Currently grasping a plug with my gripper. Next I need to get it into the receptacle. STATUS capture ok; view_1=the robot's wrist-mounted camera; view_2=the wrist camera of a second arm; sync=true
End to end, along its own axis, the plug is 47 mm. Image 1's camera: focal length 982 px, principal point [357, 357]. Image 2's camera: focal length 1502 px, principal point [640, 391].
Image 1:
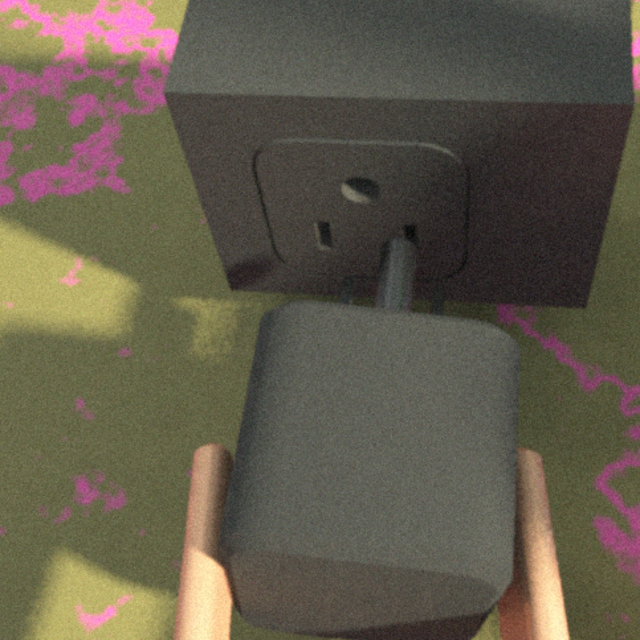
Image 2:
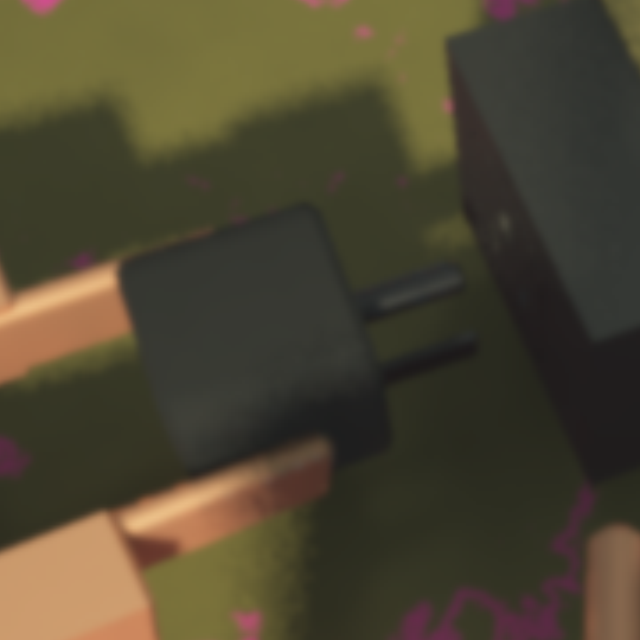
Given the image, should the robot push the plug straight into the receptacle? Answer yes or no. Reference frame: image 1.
No. Turn the plug 7° anticlockwise, as seen from its tail end. Shift the plug 5.3 mm to the left and 1.0 mm away from the viewer. Then push it straight in.
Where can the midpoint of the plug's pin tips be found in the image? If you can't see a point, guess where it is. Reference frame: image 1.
[395, 271]
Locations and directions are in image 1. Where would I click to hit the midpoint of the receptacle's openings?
[364, 216]
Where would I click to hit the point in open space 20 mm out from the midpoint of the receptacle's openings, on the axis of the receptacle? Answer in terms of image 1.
[348, 336]
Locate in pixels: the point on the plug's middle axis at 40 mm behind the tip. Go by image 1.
[364, 550]
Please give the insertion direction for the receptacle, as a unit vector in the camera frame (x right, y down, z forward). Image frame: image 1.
[0.11, -0.87, 0.48]
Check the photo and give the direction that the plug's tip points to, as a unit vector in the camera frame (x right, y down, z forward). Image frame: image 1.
[0.11, -0.87, 0.48]
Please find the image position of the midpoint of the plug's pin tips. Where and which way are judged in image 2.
[462, 293]
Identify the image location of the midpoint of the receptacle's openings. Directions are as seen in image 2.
[507, 248]
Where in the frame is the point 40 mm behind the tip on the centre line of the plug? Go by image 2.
[207, 379]
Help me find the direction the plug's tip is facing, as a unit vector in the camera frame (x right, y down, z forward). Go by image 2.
[0.92, -0.33, 0.23]
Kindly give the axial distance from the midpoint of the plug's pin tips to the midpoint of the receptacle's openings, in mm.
9.4 mm
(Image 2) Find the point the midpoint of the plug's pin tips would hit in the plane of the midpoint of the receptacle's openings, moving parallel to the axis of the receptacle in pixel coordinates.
[519, 273]
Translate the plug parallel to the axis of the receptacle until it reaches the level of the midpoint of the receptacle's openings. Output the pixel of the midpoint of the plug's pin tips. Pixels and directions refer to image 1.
[401, 216]
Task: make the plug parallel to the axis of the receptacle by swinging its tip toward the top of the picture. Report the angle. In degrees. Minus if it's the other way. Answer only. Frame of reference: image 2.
0
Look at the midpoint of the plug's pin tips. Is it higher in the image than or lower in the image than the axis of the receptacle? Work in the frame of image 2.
Lower
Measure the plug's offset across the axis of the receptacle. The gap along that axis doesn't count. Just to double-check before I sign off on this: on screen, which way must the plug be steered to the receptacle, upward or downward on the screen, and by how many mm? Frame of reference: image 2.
Upward, 4.3 mm
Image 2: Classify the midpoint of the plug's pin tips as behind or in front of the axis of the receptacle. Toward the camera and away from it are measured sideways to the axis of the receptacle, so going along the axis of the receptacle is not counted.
In front
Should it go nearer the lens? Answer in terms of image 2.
No
